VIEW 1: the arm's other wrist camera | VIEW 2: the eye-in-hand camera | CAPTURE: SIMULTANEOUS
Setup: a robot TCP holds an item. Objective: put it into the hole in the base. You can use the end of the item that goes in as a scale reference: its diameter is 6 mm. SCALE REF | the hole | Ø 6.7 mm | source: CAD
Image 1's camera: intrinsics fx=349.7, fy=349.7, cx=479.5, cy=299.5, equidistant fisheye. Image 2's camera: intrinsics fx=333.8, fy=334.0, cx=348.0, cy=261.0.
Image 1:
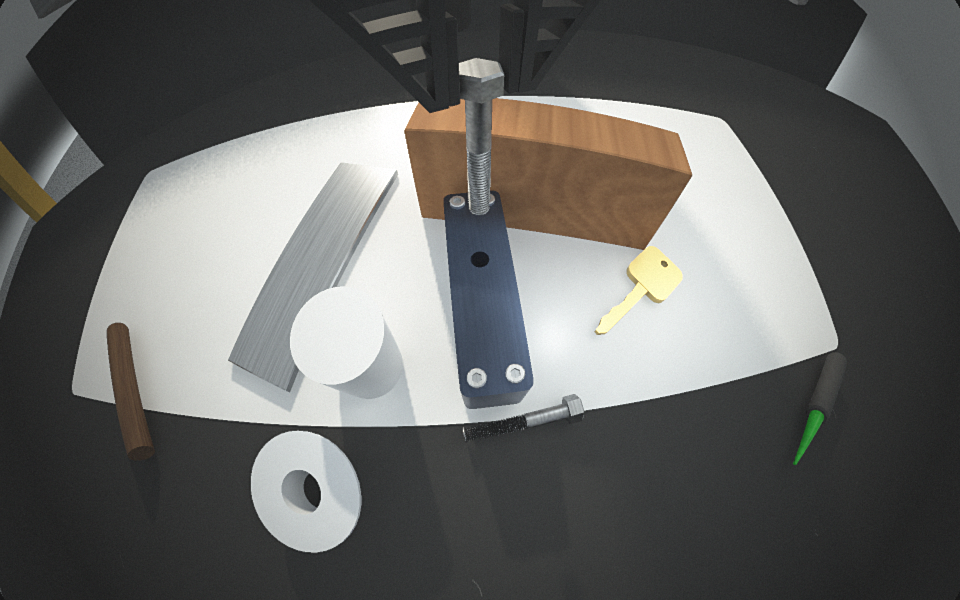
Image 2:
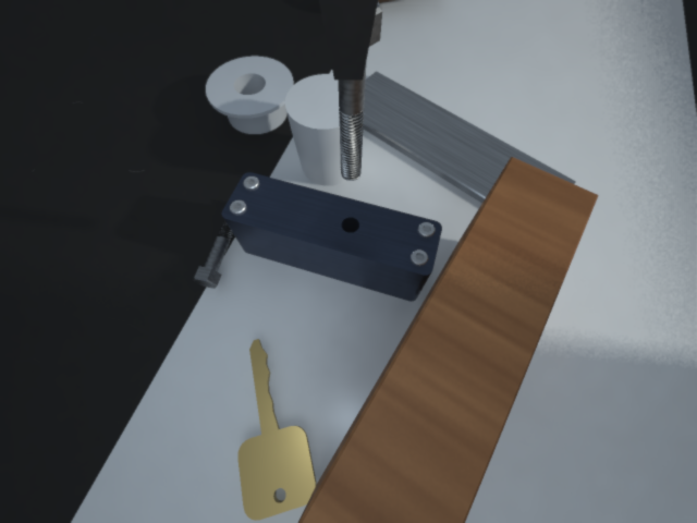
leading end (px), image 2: (350,173)
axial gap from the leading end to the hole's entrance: 28.2 mm

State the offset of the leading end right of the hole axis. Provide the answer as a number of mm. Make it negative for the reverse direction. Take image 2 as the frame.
0.0
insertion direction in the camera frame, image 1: [0.00, 0.43, 0.90]
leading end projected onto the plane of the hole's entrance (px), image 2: (350,224)
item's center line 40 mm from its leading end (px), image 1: (478,84)
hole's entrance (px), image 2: (350,224)
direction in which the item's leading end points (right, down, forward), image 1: [0.00, 0.43, 0.90]
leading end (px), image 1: (479,207)
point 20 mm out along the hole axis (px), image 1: (479,224)
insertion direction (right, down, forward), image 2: [0.00, 0.43, 0.90]
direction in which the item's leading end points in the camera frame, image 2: [0.00, 0.43, 0.90]
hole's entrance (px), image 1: (479,259)
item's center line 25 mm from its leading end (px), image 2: (351,98)
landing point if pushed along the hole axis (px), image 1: (479,259)
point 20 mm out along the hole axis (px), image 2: (350,191)
